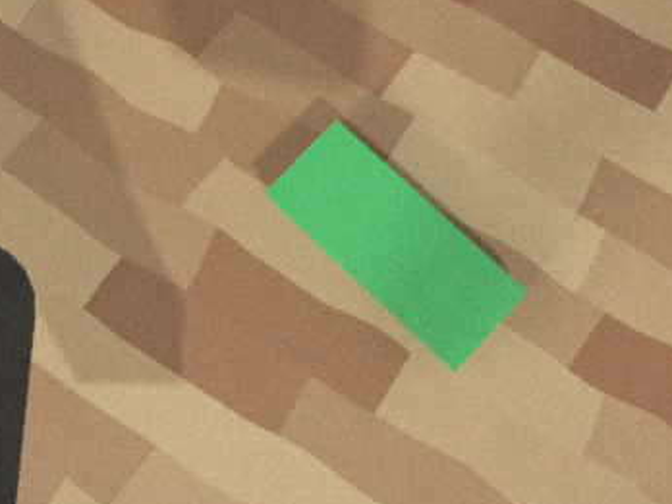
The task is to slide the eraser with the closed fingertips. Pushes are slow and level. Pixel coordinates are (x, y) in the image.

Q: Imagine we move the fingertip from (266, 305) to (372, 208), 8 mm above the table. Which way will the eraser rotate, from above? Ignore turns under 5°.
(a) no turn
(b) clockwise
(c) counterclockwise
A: b
